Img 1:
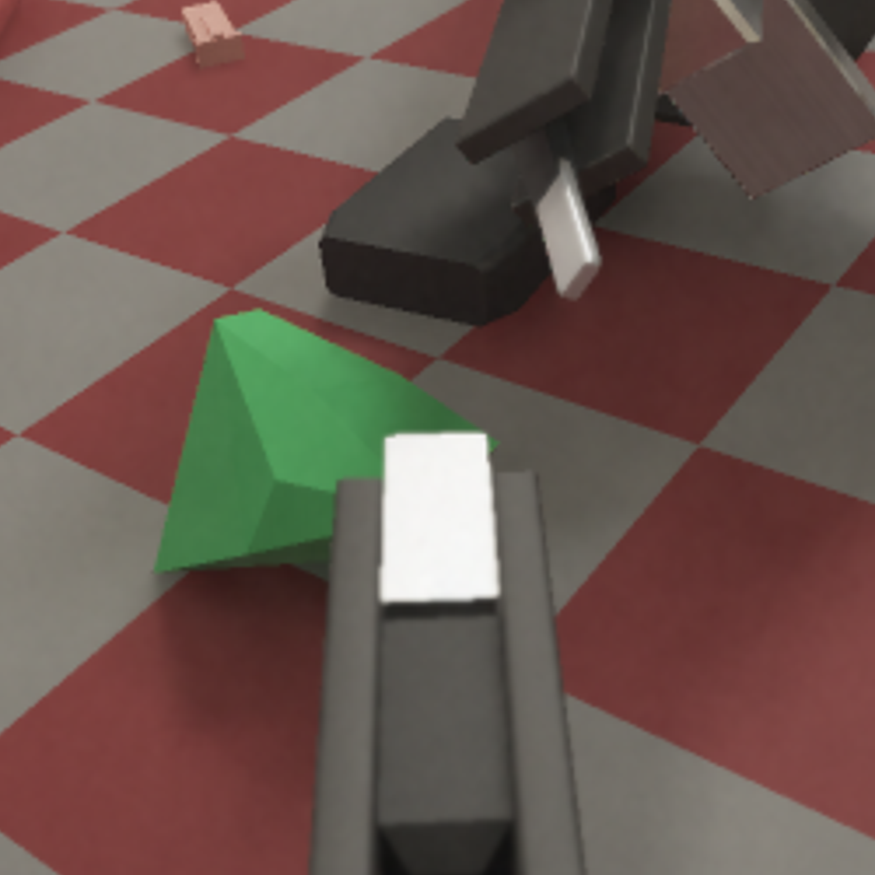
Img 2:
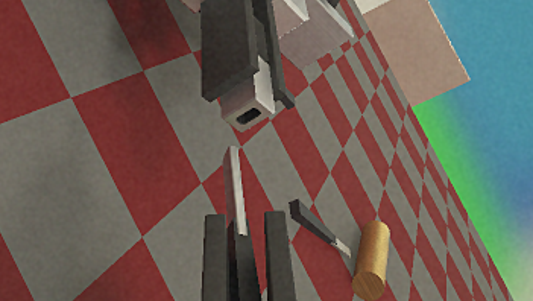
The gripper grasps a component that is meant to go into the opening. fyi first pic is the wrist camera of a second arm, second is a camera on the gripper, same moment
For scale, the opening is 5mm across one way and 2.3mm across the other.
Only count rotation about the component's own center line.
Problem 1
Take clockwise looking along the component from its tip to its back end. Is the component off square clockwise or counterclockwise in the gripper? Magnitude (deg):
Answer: counterclockwise, 20 degrees
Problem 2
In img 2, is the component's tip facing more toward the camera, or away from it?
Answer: away
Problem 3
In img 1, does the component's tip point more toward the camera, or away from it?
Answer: toward
